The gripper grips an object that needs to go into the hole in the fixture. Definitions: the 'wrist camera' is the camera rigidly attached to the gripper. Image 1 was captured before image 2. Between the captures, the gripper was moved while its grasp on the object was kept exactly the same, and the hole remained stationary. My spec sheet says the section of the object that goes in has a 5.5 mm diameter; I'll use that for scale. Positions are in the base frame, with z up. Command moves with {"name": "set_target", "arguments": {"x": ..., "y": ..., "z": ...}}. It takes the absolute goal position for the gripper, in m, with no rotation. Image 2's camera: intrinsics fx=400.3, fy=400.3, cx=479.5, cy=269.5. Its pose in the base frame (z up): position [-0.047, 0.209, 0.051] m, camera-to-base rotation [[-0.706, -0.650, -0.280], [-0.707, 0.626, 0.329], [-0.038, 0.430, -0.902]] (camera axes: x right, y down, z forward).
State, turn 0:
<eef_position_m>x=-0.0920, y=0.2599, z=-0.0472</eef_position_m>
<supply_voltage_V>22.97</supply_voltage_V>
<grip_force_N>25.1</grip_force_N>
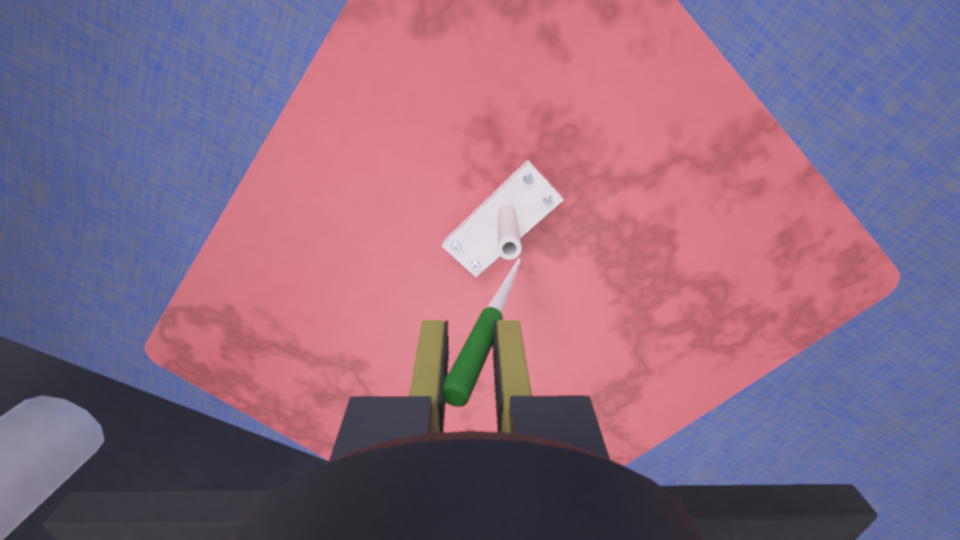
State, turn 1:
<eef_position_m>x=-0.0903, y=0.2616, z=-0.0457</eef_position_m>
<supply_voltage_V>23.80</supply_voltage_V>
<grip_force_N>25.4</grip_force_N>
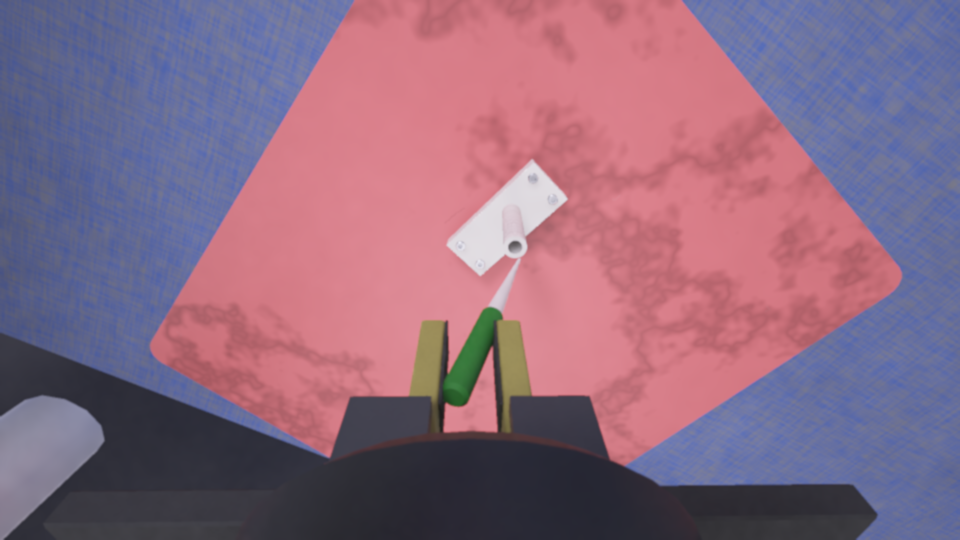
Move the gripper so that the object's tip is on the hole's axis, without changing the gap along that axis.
{"name": "set_target", "arguments": {"x": -0.0861, "y": 0.2599, "z": -0.0457}}
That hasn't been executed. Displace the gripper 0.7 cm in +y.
{"name": "set_target", "arguments": {"x": -0.0903, "y": 0.2686, "z": -0.0457}}
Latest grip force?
25.4 N
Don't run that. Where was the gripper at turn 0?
x=-0.0920, y=0.2599, z=-0.0472
